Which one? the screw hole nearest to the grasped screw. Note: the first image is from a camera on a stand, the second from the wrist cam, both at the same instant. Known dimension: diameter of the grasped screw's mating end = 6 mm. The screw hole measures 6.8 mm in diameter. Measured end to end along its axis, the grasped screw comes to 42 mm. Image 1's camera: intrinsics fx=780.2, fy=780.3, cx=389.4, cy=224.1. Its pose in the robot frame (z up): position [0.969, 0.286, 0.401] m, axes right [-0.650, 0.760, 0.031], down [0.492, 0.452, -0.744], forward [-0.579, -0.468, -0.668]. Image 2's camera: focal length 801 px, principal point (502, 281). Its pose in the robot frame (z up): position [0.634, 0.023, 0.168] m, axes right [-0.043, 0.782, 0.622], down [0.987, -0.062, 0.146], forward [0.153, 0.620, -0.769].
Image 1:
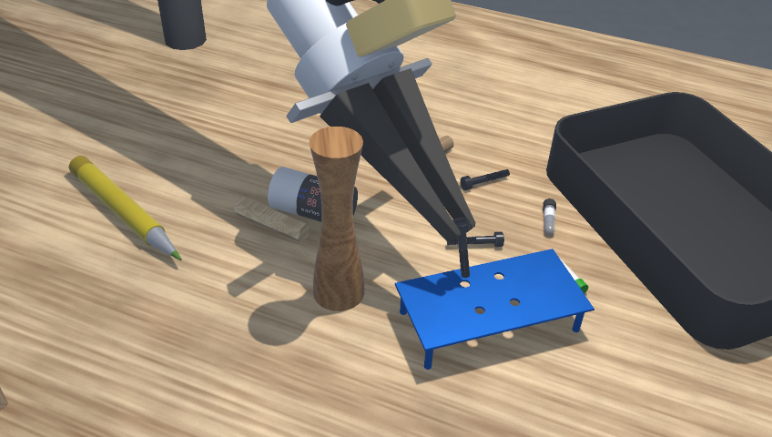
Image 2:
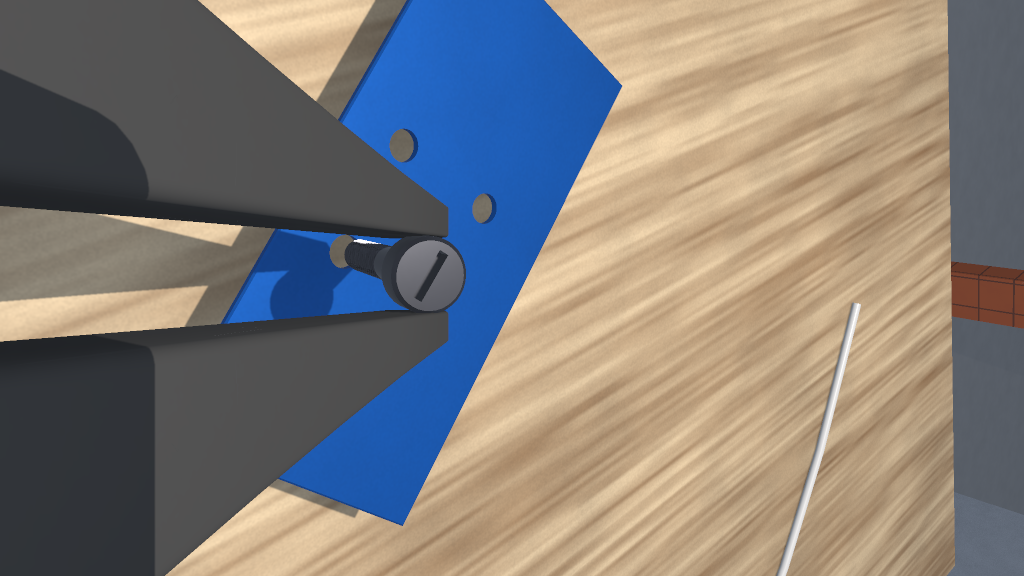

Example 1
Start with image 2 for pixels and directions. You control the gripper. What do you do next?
Tilt the grasped screw's rear end 15° away from the camera, pivoting on its tip. Shift the grasped screw 0.7 mm away from the camera. Then push it straight in.
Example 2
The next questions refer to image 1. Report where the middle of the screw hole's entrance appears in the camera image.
(465, 283)
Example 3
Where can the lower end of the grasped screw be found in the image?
(465, 275)
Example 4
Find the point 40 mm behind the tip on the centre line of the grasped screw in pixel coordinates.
(460, 223)
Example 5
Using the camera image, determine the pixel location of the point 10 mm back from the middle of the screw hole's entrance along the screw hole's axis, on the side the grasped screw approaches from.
(466, 272)
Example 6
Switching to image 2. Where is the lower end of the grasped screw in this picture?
(359, 254)
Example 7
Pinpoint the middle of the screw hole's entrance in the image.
(345, 251)
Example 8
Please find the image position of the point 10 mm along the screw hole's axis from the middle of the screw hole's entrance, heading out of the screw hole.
(370, 258)
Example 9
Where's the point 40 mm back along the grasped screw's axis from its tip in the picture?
(426, 274)
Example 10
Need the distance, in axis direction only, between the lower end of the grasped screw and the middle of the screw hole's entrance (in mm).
6.8 mm
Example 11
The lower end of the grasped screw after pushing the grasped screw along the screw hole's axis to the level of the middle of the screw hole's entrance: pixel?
(342, 250)
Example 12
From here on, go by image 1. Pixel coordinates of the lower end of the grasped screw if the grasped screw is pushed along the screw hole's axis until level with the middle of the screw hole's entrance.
(464, 282)
